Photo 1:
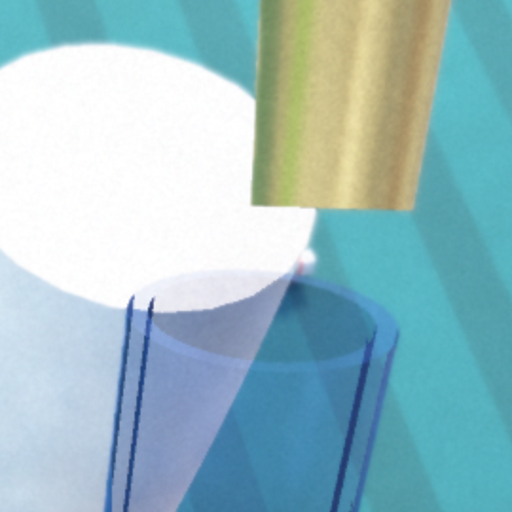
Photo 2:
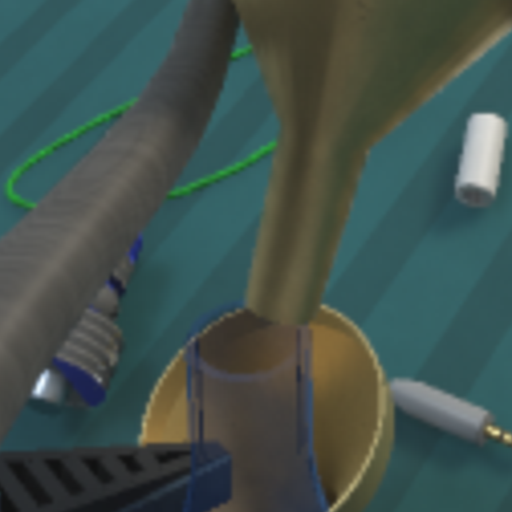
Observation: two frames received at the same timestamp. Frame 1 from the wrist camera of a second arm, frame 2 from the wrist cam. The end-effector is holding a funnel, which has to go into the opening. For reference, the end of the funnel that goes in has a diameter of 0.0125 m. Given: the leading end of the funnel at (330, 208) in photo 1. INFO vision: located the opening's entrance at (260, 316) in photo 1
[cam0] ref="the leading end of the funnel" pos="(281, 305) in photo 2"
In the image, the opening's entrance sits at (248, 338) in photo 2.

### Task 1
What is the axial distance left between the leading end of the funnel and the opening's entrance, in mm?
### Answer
6.2
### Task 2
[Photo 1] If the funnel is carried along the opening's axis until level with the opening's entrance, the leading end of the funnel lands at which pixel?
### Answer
(312, 300)
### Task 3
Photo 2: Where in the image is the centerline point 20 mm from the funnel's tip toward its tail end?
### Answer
(317, 166)
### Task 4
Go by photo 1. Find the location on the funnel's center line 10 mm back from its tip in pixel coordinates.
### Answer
(349, 40)
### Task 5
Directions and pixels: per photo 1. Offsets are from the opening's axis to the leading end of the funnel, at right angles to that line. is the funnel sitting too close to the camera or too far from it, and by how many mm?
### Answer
too far from the camera, 3.8 mm
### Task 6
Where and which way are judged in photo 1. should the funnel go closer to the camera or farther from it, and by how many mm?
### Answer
closer to the camera, 3.8 mm
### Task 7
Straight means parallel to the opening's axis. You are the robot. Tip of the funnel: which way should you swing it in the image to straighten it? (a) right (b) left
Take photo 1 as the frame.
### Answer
b
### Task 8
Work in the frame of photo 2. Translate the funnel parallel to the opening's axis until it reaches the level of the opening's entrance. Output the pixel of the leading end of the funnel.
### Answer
(282, 344)
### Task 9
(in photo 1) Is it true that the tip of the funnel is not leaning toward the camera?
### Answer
No
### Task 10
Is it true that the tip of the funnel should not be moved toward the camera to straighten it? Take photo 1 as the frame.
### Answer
Yes
